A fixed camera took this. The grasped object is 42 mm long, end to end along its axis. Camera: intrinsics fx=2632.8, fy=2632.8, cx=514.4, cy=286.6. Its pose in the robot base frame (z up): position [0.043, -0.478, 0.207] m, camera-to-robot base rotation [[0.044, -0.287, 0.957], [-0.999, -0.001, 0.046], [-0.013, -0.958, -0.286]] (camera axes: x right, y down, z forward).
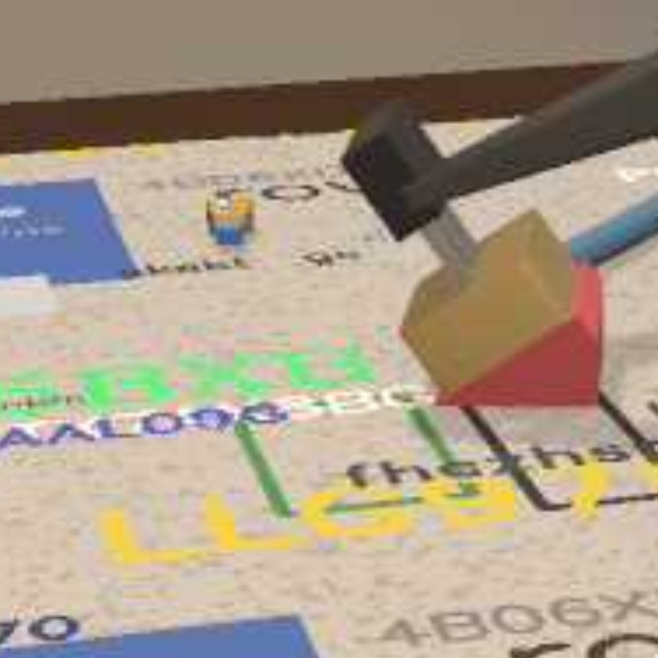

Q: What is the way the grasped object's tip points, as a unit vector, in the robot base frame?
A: [-0.01, -0.56, -0.83]
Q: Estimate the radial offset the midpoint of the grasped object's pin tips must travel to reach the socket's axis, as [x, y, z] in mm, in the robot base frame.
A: [-0.3, 0.0, 0.0]
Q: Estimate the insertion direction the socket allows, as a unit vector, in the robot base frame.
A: [-0.01, -0.56, -0.83]
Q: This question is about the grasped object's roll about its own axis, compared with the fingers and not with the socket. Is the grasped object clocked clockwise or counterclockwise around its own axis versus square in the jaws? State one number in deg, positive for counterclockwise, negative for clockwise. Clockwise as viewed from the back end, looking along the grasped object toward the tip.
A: -21
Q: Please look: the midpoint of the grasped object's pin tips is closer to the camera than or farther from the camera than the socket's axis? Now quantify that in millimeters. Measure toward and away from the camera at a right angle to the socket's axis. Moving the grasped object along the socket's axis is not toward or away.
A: Unclear from this view: somewhere between 7.0 mm closer and 13.0 mm farther. I'd look again from closer, or from another side.
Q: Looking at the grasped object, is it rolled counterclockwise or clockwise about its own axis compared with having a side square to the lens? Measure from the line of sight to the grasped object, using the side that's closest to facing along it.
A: clockwise
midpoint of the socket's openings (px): (469, 266)
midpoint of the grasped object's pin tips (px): (468, 265)
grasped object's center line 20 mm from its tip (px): (421, 200)
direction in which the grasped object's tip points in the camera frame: [0.57, 0.80, 0.21]
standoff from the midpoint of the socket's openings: 0.3 mm
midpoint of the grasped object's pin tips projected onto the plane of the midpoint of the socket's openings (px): (469, 266)
